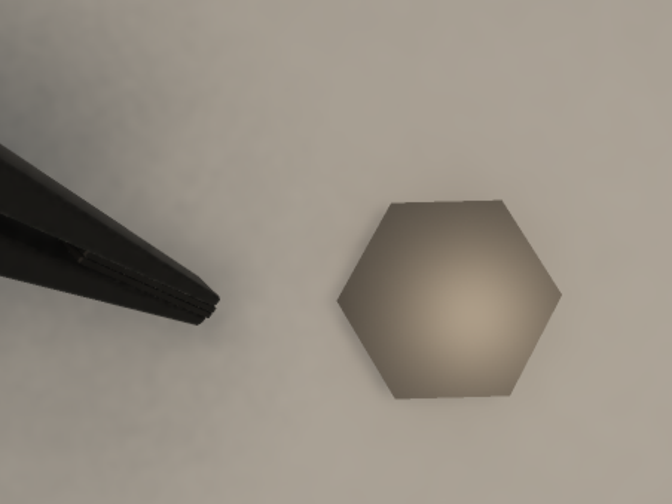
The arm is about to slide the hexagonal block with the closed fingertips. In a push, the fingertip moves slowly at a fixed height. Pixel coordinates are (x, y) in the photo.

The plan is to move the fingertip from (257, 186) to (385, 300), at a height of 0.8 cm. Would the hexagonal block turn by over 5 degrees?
Yes
